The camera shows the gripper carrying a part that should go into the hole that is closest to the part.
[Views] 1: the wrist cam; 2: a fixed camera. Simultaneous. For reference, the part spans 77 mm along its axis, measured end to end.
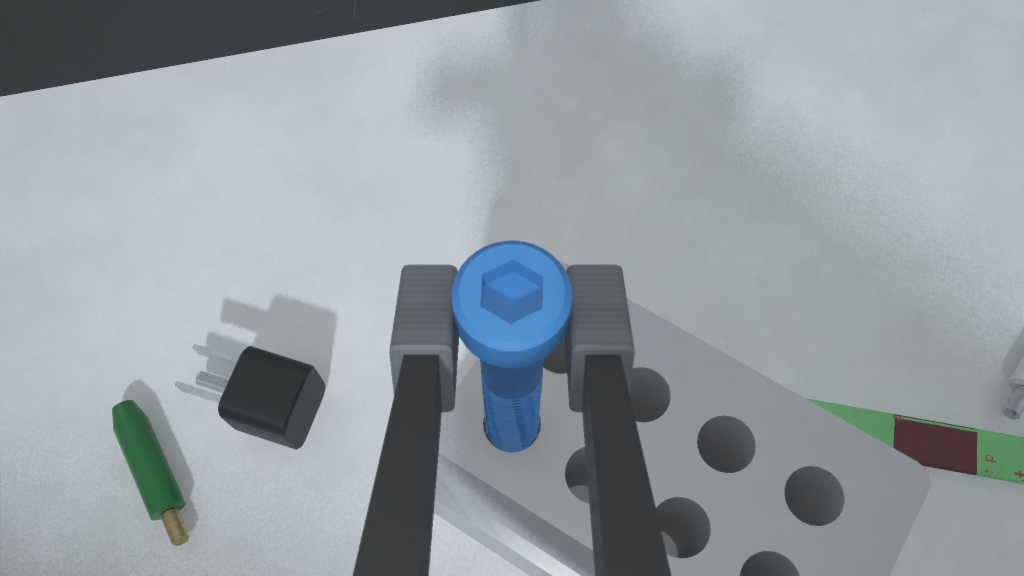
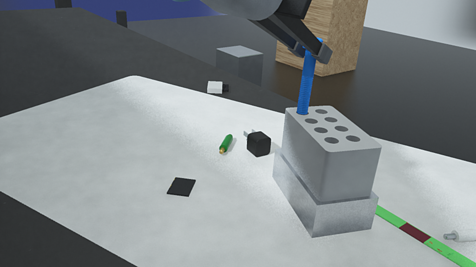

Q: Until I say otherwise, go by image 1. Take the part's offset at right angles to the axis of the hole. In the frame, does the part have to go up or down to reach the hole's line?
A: It has to go up in the frame.
